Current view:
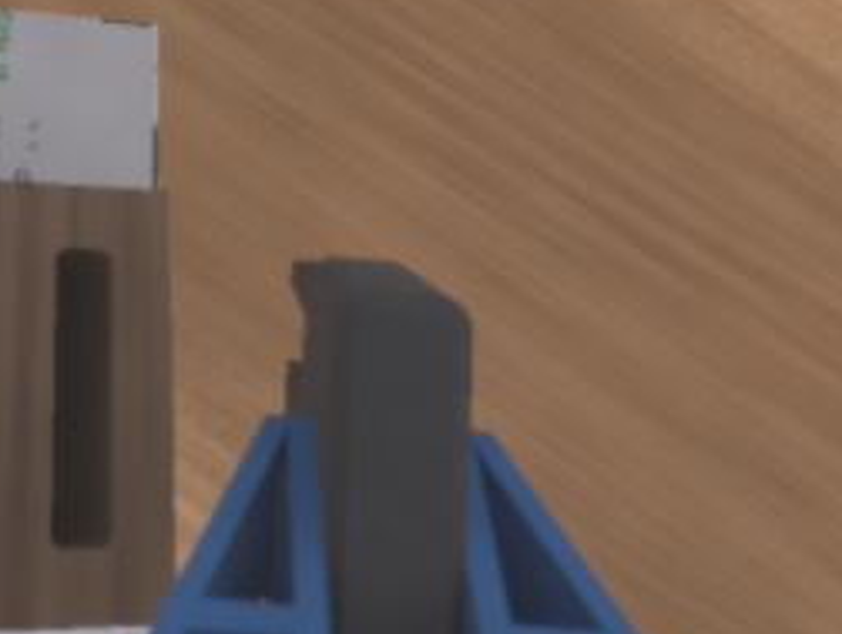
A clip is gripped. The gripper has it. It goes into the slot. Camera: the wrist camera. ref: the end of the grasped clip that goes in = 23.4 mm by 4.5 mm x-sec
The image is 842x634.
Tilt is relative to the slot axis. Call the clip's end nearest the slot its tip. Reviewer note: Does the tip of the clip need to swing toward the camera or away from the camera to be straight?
The tip needs to swing 23° toward the camera.
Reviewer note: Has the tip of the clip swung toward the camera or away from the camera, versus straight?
The tip has swung 23° away from the camera.
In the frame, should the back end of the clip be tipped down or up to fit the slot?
up
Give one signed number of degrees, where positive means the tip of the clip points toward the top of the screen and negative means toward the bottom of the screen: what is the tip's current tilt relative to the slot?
11
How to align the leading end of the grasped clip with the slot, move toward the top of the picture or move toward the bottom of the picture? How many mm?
up, 3.6 mm
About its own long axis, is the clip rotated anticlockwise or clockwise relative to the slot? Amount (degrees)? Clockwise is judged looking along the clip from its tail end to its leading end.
clockwise, 3°
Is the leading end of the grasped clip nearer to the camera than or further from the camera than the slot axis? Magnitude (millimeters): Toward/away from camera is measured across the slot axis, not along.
further, 17.0 mm
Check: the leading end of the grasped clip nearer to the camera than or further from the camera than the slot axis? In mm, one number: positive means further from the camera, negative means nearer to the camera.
17.0
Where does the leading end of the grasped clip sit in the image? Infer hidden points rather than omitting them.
(311, 388)
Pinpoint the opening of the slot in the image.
(83, 392)
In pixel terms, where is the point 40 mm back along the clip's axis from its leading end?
(377, 530)
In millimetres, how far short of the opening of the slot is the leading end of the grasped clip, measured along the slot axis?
9.7 mm
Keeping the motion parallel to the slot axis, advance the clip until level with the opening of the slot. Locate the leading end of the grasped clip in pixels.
(264, 397)
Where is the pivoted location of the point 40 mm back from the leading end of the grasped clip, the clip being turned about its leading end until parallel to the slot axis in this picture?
(598, 337)
